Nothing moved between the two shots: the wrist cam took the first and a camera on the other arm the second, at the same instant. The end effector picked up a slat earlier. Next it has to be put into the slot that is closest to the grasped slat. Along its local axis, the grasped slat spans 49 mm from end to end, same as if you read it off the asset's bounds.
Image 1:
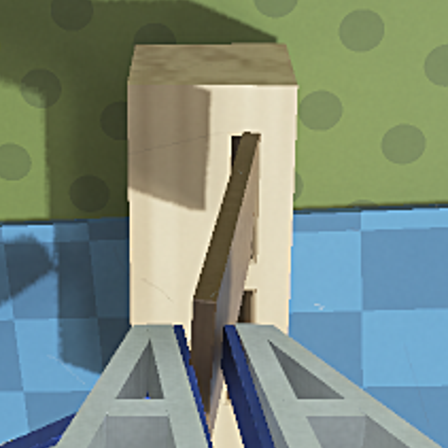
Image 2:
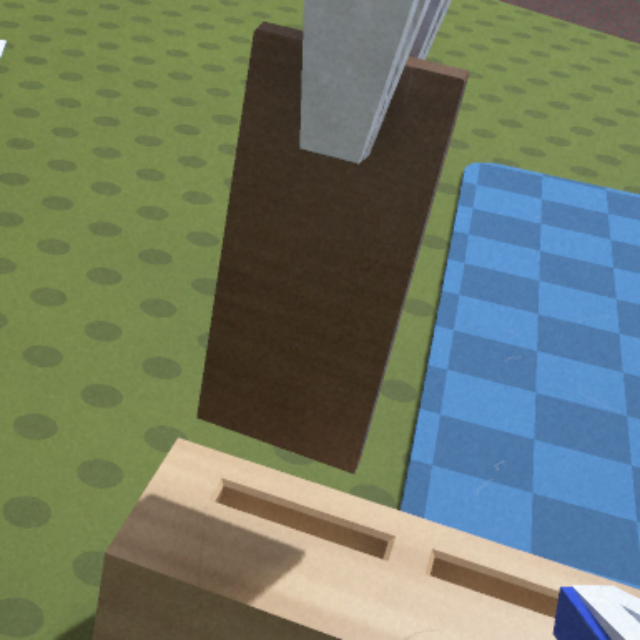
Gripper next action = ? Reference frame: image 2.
Tilt the slat's back end 8 degrees farther from the camera, pivoting on its tip. Turn it 2 degrees counterclockwise, as seen from its back end. Shift the slat 5.1 mm right and 0.8 mm closer to the camera. Then push it straight in.
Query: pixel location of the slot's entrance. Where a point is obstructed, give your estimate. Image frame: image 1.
(242, 200)
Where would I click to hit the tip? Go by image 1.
(247, 194)
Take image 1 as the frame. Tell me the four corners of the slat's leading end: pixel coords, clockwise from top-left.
(243, 131), (260, 132), (251, 256), (234, 254)
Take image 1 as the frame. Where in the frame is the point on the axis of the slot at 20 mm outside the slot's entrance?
(248, 258)
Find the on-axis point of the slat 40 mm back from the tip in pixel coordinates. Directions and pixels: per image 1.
(211, 337)
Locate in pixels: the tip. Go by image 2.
(276, 440)
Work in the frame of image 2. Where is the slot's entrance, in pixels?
(301, 518)
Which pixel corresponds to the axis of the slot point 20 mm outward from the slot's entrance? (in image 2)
(337, 382)
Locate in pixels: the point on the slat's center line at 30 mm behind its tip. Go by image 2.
(321, 228)
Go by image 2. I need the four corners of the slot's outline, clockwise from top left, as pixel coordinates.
(224, 482), (389, 537), (384, 556), (215, 498)
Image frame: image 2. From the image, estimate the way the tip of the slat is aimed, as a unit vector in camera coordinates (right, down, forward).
[-0.05, 0.76, 0.65]
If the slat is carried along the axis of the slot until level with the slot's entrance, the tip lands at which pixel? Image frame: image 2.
(261, 503)
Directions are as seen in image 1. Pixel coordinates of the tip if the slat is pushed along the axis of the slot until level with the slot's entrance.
(244, 169)
